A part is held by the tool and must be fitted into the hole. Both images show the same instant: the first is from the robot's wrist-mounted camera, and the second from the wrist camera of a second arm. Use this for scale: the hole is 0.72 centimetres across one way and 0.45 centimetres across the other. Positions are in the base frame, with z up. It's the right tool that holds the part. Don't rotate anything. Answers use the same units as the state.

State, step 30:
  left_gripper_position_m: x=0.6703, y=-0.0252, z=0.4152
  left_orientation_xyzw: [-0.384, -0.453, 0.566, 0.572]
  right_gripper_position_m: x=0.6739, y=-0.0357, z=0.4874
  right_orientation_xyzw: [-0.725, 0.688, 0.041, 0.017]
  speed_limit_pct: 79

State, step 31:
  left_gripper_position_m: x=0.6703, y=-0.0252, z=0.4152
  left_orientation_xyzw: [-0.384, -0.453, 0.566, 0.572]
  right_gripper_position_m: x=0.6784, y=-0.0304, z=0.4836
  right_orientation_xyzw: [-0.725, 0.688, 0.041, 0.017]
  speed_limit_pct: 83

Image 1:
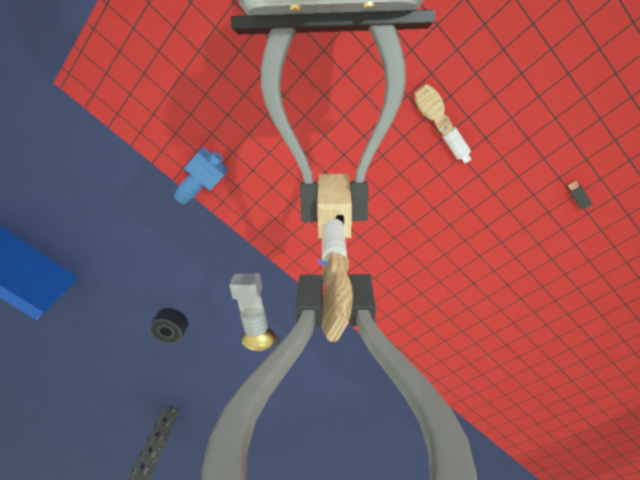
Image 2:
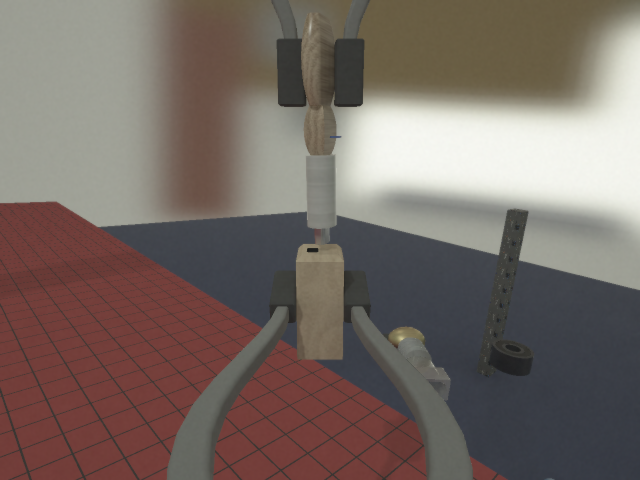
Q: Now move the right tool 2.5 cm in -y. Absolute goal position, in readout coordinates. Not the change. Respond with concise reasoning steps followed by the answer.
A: Now at x=0.6784, y=-0.0304, z=0.4836
Move by x=0.0000, y=-0.0250, z=0.0000
x: 0.6784 + 0.0000 = 0.6784
y: -0.0304 - 0.0250 = -0.0554
z: 0.4836 + 0.0000 = 0.4836
So: x=0.6784, y=-0.0554, z=0.4836
